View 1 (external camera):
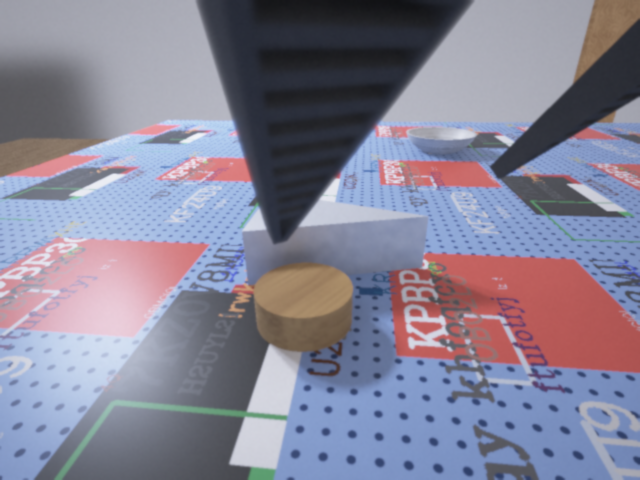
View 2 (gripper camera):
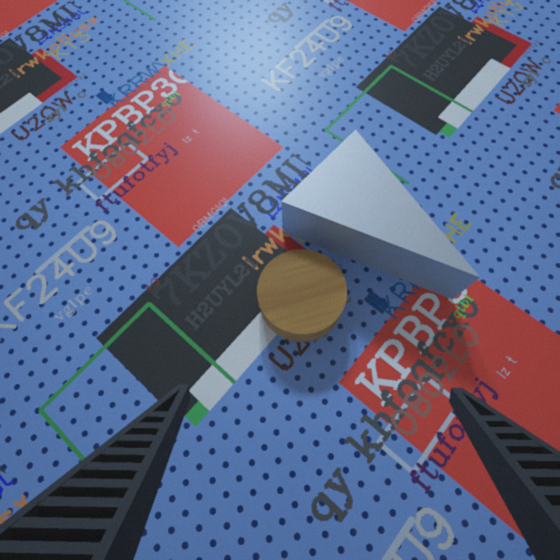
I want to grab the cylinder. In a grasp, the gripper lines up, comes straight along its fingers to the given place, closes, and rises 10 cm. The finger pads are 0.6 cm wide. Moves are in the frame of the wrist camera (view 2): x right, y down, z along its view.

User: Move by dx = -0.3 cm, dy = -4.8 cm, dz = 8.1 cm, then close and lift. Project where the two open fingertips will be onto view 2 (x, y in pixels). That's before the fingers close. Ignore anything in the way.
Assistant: (218, 263) and (380, 264)

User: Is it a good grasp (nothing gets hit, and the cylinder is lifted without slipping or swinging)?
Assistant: No

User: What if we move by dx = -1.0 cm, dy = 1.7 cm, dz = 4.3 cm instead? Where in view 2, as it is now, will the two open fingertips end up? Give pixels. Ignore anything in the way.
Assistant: (188, 403) and (385, 405)

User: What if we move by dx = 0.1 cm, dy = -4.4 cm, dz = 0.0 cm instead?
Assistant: (191, 267) and (451, 267)

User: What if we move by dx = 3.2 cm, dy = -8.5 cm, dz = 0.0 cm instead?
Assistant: (280, 147) and (542, 146)

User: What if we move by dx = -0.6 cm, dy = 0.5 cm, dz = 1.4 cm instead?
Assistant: (182, 395) and (418, 398)
